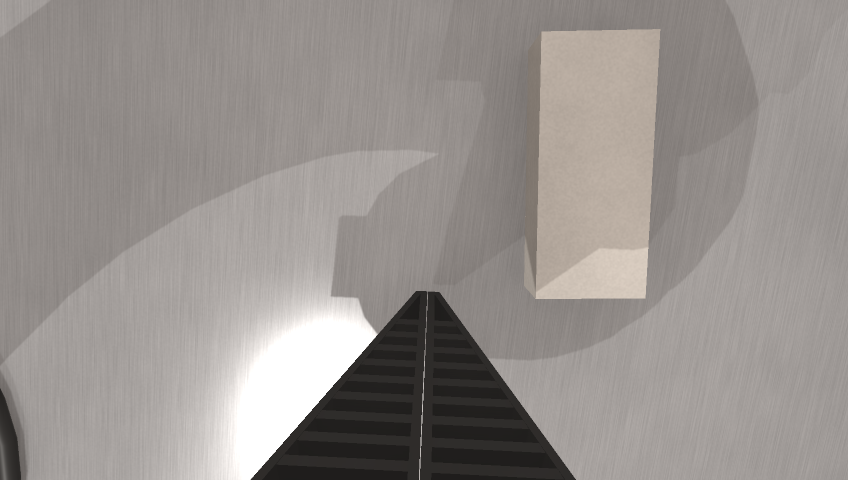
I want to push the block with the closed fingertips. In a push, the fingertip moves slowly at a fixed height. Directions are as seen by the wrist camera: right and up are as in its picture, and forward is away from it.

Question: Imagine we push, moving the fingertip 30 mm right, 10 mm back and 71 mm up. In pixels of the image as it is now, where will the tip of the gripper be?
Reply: (543, 40)

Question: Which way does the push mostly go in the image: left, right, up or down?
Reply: up

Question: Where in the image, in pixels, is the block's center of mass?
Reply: (585, 170)

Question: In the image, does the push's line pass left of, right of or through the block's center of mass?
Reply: Left of it

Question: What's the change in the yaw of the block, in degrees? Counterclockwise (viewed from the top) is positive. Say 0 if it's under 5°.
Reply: -12
